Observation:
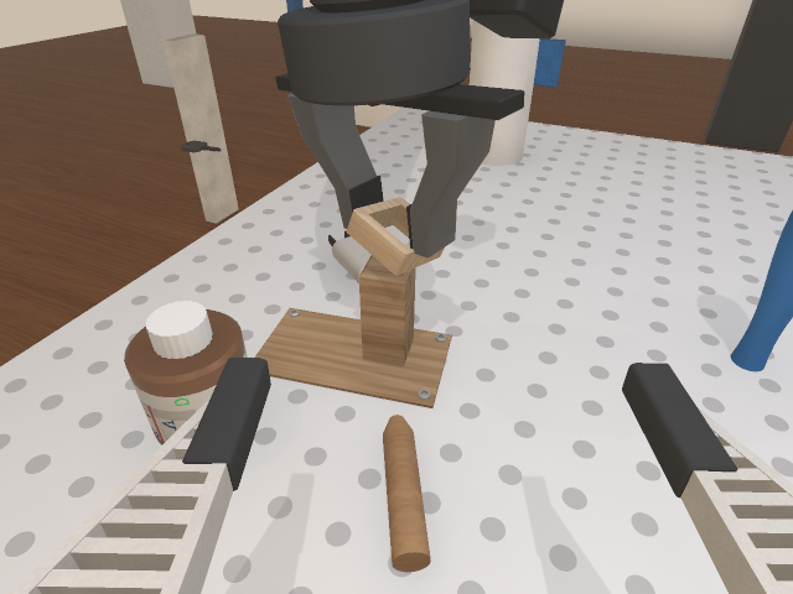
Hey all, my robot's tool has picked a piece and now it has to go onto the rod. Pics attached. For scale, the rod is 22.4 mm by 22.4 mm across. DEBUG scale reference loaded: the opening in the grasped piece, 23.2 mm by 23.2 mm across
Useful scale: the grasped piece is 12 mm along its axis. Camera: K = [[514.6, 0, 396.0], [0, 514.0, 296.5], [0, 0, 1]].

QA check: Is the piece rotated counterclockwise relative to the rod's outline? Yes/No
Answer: No
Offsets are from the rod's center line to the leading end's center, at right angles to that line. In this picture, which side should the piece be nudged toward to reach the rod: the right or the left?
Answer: It should be nudged toward the left.
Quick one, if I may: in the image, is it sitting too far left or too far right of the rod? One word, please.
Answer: right
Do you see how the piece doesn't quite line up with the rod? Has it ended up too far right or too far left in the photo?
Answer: It's ended up too far right.
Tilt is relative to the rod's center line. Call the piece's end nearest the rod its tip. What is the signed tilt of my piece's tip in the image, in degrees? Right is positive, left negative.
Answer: -19°
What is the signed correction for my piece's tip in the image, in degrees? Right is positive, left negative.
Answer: 19°
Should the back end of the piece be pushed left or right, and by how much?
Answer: Left, 19°
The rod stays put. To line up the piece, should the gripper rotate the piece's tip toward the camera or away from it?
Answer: Rotate the tip 5° toward the camera.
